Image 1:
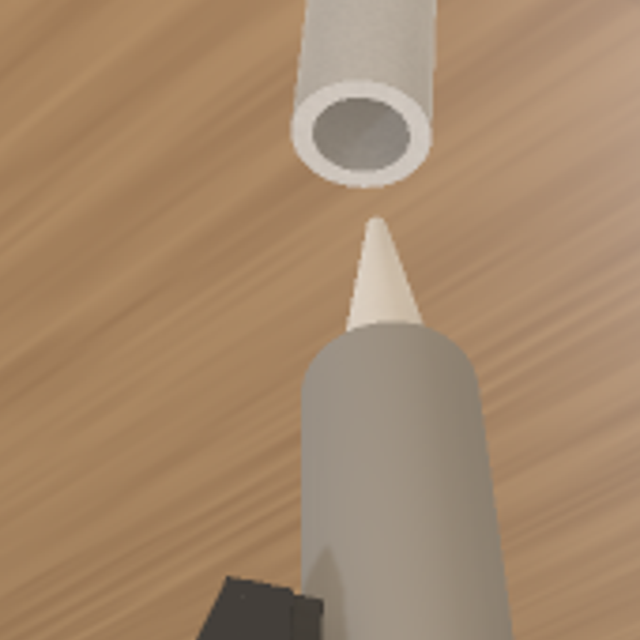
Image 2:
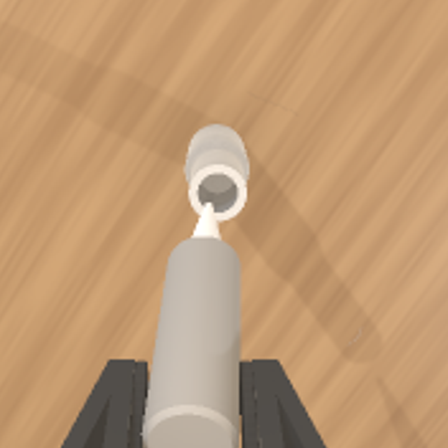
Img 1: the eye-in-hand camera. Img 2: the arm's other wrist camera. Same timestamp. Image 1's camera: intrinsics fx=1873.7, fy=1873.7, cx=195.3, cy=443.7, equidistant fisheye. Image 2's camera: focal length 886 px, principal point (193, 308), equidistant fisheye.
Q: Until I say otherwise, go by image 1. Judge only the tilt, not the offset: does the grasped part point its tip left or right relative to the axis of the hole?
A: left

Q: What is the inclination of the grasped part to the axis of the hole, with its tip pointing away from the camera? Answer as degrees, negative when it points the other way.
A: 14

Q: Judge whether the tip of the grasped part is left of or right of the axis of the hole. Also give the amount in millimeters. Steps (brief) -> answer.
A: Tip at (376, 225), hole at (361, 135)
Gap along the axis ≈ 14.1 mm
Pushed straight in, it lands at (383, 134)
Its miss has a component of 21.9 px right
Scale that way ≈ 9.52 px/mm
Offset = 21.9 / 9.52 = 2.3 mm
Final answer: 2.3 mm right

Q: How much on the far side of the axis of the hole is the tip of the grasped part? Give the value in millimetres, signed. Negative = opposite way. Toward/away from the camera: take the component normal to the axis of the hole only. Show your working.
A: Tip at (376, 225), hole at (361, 135)
Gap along the axis ≈ 14.1 mm
Pushed straight in, it lands at (383, 134)
Its miss has a component of 2.5 px closer to the camera
Scale that way ≈ 7.22 px/mm
Offset = 2.5 / 7.22 = 0.3 mm
Final answer: -0.3
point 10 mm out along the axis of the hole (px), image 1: (355, 198)
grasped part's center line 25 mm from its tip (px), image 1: (387, 363)
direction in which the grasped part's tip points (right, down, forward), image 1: [0.04, -0.58, 0.81]
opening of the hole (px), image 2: (217, 193)
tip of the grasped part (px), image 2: (208, 206)
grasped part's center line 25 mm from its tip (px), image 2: (204, 256)
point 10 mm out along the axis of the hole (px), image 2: (218, 200)
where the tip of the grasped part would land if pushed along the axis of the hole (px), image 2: (209, 195)

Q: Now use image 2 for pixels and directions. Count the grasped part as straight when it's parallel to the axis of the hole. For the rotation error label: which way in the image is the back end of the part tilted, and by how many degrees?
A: Left, 2°

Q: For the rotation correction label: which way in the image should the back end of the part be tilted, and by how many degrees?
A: Right, 2°
